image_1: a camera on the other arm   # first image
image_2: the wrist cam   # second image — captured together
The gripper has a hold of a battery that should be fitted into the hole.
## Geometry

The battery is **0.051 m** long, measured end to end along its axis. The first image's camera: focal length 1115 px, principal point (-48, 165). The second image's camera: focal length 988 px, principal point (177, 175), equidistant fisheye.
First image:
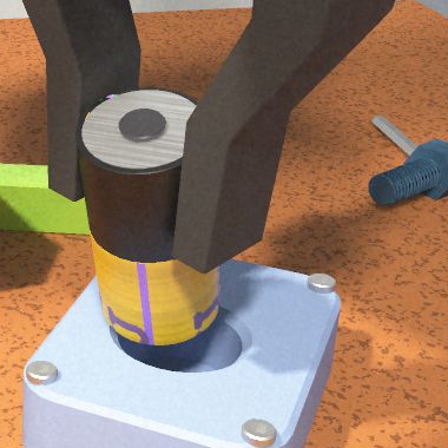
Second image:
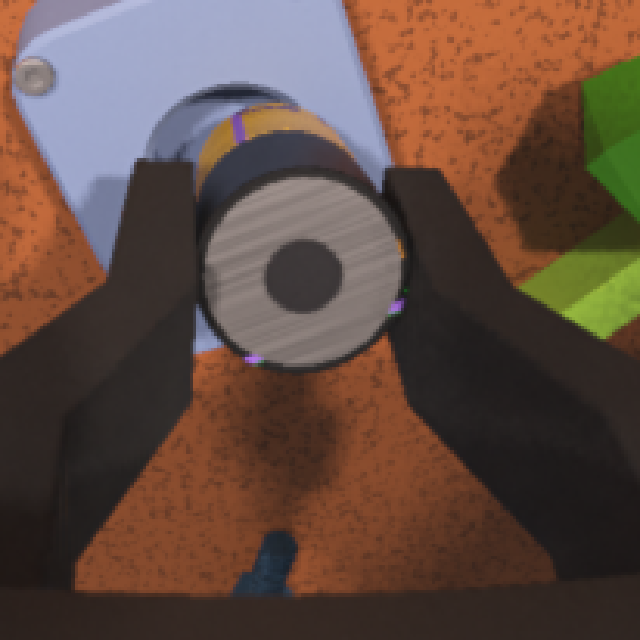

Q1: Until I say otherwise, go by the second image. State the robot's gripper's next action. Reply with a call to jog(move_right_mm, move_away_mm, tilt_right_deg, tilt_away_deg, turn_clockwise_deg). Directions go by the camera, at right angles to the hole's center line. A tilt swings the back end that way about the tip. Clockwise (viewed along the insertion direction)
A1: jog(-5.8, -1.7, 0, 19, 0)

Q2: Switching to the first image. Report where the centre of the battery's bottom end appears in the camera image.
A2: (160, 300)

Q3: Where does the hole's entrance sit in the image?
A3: (180, 332)

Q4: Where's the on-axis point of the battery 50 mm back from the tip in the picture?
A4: (142, 127)

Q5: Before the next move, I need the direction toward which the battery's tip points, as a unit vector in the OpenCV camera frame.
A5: [0.19, 0.74, 0.64]

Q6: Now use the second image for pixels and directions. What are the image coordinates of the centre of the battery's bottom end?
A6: (273, 179)

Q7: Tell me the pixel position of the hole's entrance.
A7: (233, 164)

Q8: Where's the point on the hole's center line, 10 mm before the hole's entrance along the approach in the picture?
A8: (241, 195)

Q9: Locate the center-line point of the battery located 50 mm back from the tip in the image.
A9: (303, 274)

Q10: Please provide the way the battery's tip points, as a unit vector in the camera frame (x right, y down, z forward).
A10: [0.02, -0.22, 0.98]

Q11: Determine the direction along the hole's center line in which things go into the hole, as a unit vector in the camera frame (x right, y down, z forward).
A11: [-0.08, -0.52, 0.85]

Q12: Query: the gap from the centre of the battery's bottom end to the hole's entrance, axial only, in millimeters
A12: 5.4 mm

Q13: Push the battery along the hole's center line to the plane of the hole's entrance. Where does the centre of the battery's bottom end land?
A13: (268, 163)

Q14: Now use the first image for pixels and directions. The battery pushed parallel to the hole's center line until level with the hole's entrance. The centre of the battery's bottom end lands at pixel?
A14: (158, 321)

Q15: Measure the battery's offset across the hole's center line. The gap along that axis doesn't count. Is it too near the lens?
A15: No

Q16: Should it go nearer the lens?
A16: Yes
